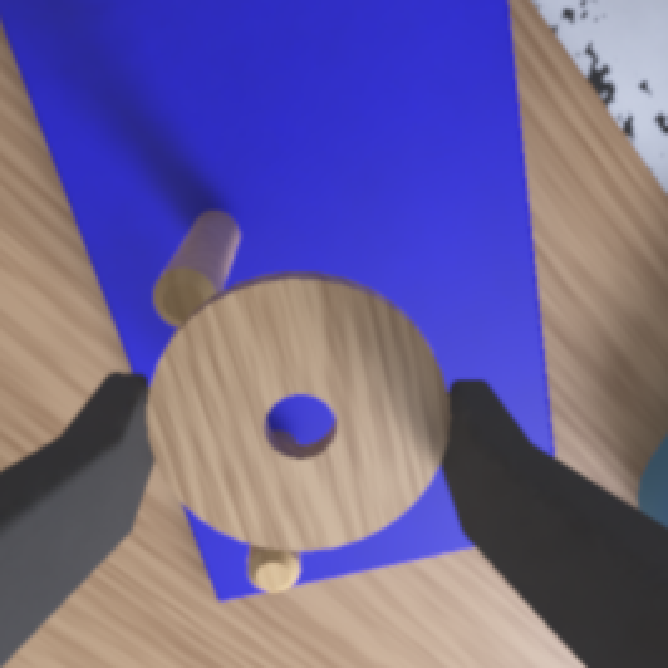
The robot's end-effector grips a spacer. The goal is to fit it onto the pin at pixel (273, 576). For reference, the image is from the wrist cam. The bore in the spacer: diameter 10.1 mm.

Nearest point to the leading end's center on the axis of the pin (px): [270, 618]
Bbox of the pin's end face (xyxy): [256, 562, 289, 589]
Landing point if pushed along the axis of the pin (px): [300, 383]
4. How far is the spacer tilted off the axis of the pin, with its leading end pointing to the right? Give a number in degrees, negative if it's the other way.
0
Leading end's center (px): [300, 413]
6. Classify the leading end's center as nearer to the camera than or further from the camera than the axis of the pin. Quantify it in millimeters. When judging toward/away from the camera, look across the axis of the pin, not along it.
37.7 mm nearer
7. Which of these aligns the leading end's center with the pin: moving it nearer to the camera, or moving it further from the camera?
Further
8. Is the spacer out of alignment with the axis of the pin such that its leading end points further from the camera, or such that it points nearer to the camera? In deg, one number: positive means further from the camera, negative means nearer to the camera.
0
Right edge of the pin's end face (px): [289, 576]
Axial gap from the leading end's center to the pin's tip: 11.1 mm
